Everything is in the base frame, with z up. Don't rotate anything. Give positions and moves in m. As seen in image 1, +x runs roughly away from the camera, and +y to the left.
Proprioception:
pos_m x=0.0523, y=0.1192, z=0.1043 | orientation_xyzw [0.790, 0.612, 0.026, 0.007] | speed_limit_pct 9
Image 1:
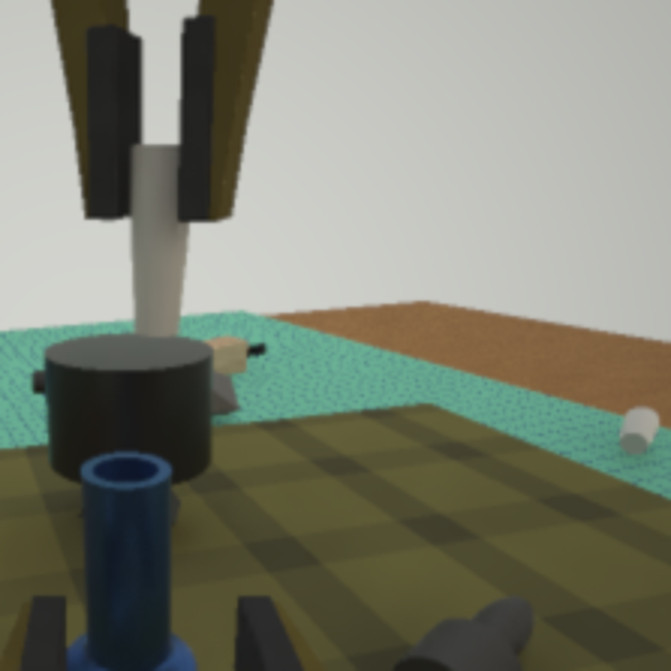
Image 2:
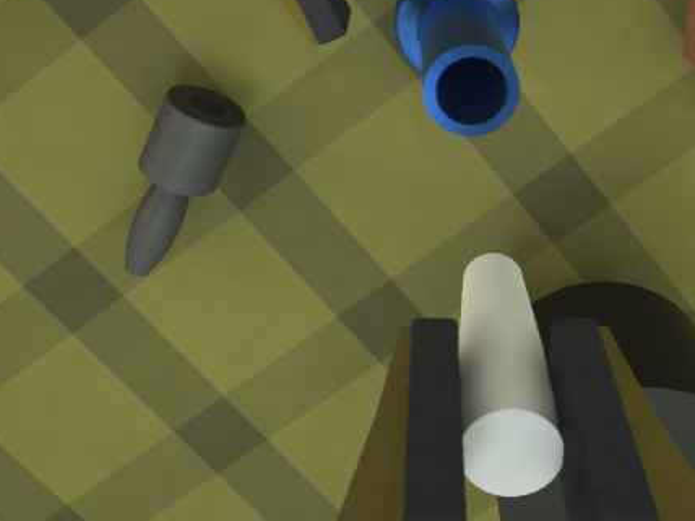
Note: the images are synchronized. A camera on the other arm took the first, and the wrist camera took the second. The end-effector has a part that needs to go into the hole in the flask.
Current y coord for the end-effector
0.1192
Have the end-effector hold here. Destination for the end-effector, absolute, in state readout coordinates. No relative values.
x=0.0523, y=0.1192, z=0.1043
